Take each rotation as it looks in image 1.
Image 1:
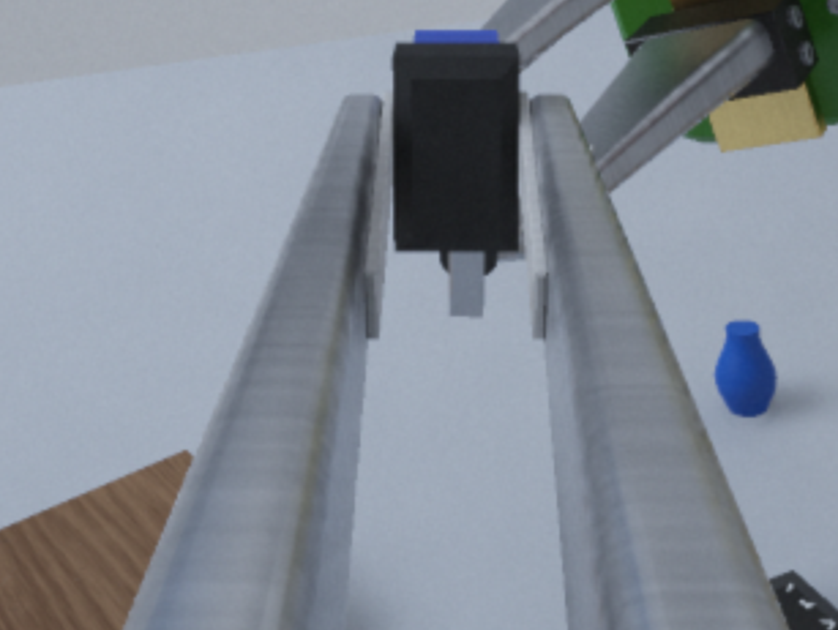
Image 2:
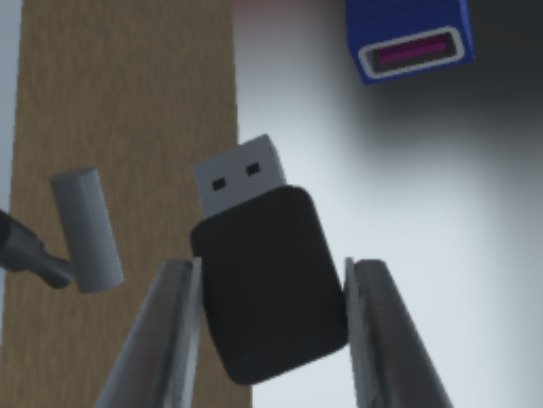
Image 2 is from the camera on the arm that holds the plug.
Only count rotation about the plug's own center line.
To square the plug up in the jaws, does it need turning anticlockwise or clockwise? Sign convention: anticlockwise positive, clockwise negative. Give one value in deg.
+22
